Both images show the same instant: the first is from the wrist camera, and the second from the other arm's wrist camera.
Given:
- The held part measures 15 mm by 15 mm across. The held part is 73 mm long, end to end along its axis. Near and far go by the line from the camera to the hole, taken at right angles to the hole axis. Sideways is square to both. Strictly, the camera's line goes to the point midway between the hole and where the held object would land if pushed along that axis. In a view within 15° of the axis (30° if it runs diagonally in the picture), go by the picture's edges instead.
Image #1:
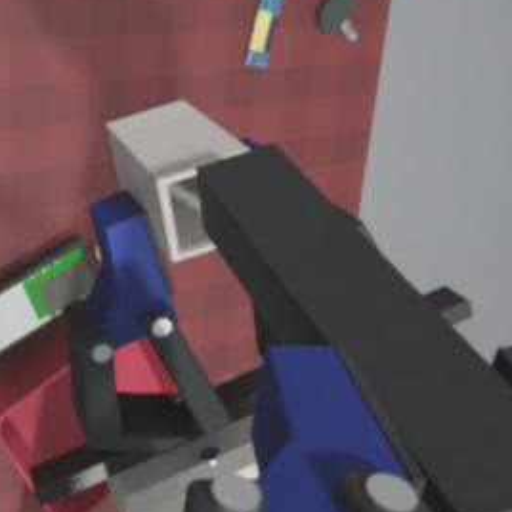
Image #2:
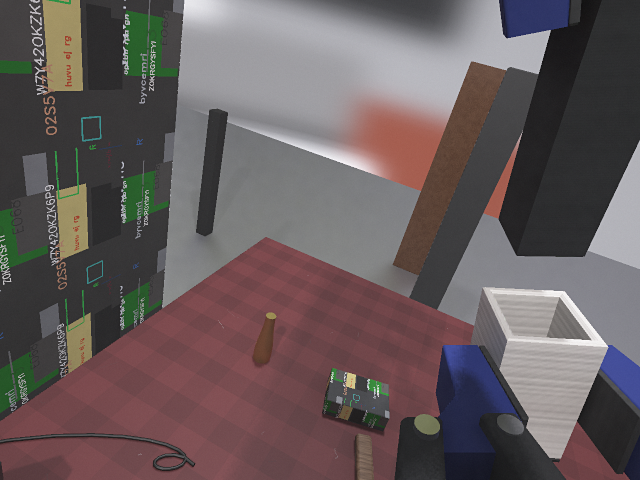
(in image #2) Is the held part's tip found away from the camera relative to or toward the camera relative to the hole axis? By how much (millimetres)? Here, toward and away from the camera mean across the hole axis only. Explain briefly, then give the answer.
Image #2: tip at (537, 239), hole at (539, 312)
Image #1: tip at (235, 184), hole at (210, 207)
Let g be the gap along the axis, d the offset away from image #2's camera, and s the offset to the right in image #2
s ≈ -4.6 mm
In image #2 it looks 17.1 mm out along the axis: 0.84 g + 0.54 d + 0.01 s = 17.1
In image #1 it looks -6.2 mm across the axis (down is positive): -0.84 d - 0.54 s = -6.2
Solving: g = 13.8 mm, d = 10.3 mm
Answer: Away, 10.3 mm
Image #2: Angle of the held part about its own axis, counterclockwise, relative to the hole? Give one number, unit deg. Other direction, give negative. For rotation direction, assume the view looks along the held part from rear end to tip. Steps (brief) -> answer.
Across its tip, its midline runs from (509, 239) to (565, 239)
Matched to the hole, that would run from (509, 238) to (565, 240)
So it's rolled about 1° counterclockwise
Answer: +1
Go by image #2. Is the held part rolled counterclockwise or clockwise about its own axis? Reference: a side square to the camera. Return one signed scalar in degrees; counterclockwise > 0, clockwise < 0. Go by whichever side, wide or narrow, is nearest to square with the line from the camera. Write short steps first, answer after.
Across its tip, its midline runs from (509, 239) to (565, 239)
Square to the camera, that would run from (509, 231) to (567, 247)
So it's rolled about 29° counterclockwise
Answer: +29
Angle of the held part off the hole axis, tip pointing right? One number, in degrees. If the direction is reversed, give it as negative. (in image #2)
-4
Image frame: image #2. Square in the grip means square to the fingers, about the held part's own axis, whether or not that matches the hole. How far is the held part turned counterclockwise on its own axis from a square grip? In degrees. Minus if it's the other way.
+13
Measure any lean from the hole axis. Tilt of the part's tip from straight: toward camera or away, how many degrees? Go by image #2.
Away, 10°
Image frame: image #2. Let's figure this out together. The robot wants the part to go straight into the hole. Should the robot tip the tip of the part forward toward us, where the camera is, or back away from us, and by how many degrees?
Forward toward us, 10 degrees.
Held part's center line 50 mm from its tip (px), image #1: (398, 385)
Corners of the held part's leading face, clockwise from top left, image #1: (199, 167), (266, 145), (269, 200), (205, 221)
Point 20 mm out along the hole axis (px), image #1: (254, 251)
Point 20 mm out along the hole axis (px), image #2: (562, 237)
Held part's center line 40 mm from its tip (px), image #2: (600, 67)
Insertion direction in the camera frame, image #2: [0.01, 0.89, 0.45]
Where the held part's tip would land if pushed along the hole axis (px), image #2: (524, 286)
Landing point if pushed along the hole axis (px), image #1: (205, 159)
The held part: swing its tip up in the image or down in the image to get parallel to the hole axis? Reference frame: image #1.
Down
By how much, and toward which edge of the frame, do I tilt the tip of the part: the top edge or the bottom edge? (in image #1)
7° toward the bottom edge
